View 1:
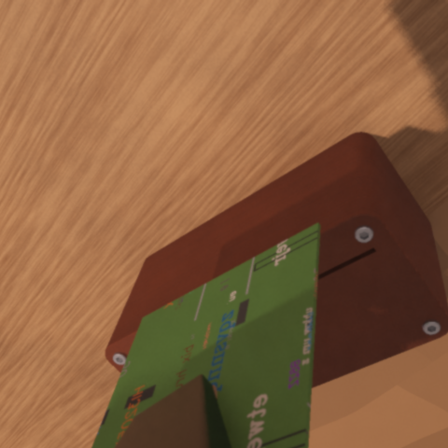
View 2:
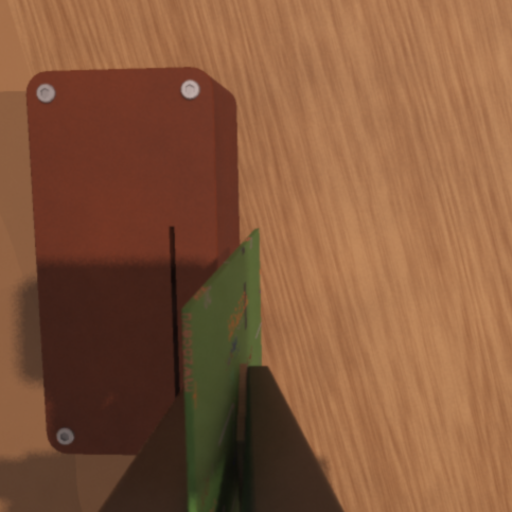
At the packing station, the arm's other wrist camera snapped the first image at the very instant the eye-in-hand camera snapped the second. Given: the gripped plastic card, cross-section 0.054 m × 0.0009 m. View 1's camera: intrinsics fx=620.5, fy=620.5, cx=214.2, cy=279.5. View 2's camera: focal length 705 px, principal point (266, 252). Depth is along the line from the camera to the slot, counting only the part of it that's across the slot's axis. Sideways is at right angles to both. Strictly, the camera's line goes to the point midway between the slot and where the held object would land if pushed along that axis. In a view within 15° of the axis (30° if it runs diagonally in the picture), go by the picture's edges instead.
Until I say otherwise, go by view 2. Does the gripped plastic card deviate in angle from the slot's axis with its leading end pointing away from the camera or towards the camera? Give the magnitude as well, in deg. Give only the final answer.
0°
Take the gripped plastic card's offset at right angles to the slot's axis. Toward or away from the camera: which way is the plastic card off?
Toward the camera
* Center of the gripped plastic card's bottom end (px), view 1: (224, 274)
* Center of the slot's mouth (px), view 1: (287, 292)
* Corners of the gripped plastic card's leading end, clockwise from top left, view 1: (146, 315), (313, 224), (315, 227), (148, 317)
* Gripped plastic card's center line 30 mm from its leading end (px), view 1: (202, 361)
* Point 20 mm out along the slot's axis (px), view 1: (281, 341)
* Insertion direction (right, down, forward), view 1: [0.16, -0.60, 0.79]
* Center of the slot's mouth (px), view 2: (175, 332)
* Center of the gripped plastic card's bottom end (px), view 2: (259, 346)
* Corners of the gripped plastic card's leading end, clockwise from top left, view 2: (255, 234), (259, 234), (263, 454), (259, 454)
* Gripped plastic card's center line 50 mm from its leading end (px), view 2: (233, 429)
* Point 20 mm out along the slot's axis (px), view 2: (157, 354)
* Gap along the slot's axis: 17.6 mm
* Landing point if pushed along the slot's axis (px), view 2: (265, 328)
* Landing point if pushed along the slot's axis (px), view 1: (234, 235)
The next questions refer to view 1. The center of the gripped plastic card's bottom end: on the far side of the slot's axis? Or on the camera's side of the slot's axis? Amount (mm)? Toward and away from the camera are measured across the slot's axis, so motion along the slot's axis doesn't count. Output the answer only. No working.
Camera's side, 15.7 mm
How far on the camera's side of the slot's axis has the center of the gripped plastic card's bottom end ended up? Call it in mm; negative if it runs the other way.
15.7
